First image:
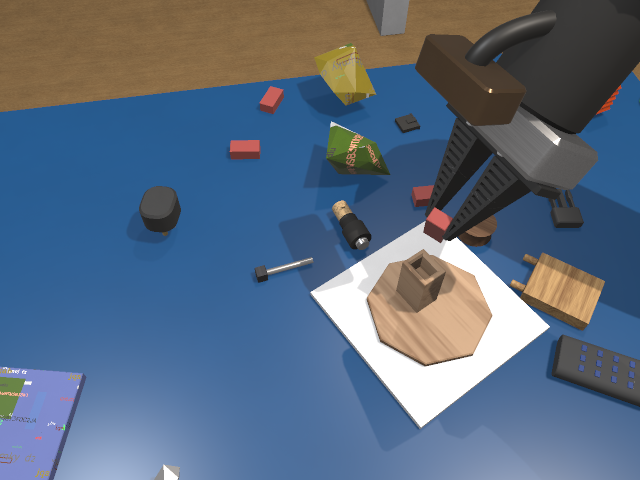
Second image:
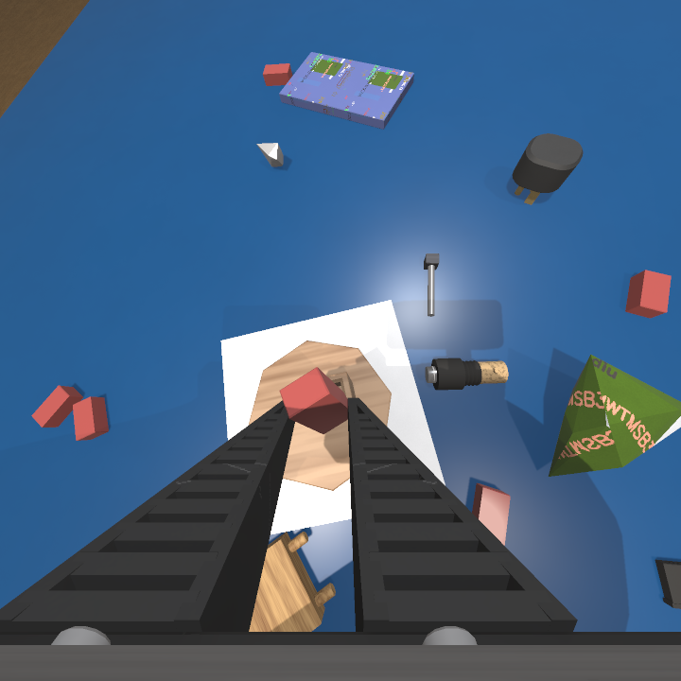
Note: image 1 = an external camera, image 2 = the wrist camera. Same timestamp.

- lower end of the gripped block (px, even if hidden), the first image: (435, 232)
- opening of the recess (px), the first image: (424, 266)
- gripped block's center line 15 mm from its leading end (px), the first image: (437, 225)
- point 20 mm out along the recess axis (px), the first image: (428, 252)
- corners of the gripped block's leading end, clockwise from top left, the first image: (431, 221), (447, 232), (440, 242), (423, 232)
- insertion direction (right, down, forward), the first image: [-0.01, 0.58, 0.81]
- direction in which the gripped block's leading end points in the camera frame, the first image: [0.09, 0.32, 0.94]
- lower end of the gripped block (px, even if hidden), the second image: (334, 413)
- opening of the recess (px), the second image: (327, 396)
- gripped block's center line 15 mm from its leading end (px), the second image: (320, 403)
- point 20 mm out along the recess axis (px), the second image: (319, 392)
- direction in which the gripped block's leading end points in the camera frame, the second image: [0.33, 0.47, 0.82]
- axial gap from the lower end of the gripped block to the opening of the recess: 29.5 mm
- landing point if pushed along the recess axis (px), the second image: (342, 414)
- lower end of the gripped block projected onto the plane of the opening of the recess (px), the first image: (429, 254)
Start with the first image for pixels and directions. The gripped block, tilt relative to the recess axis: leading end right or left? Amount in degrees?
0°
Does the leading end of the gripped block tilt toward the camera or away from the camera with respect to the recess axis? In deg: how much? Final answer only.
18° away
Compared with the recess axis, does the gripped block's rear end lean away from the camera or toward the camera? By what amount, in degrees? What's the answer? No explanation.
18° toward
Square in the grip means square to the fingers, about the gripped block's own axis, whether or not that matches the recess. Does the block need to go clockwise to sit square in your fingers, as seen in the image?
Yes
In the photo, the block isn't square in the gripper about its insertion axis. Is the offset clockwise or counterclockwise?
Counterclockwise
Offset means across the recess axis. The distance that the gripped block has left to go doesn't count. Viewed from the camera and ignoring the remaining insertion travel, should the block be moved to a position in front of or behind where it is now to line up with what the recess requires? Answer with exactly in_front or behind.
in_front
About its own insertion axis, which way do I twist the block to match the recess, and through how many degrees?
Clockwise, through 18 degrees.
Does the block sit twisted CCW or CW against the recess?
It sits twisted 18° CCW.
